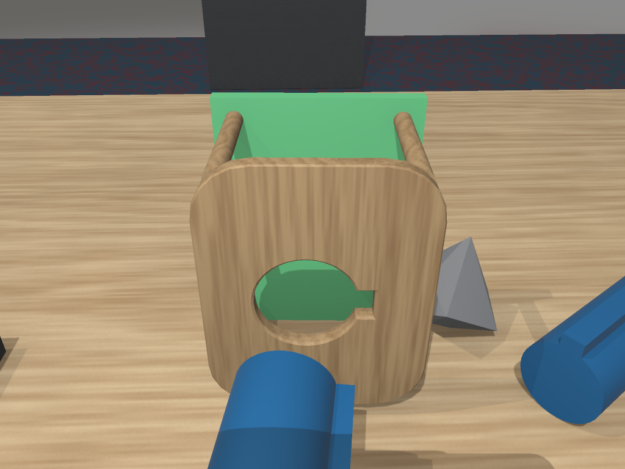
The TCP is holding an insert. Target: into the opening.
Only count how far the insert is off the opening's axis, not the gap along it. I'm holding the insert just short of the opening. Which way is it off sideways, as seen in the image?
Left.
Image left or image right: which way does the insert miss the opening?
Image left
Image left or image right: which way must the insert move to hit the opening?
Image right
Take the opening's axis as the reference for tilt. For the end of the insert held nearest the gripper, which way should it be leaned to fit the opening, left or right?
right
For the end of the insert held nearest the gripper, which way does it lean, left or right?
left
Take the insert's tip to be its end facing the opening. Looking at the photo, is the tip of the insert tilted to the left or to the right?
To the right.
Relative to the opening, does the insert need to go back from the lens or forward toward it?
Forward toward the lens, 12.0 mm.
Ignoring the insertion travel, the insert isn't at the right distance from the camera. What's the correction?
Bring it closer to the camera.
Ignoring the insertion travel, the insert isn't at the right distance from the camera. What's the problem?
It's too far from the camera.
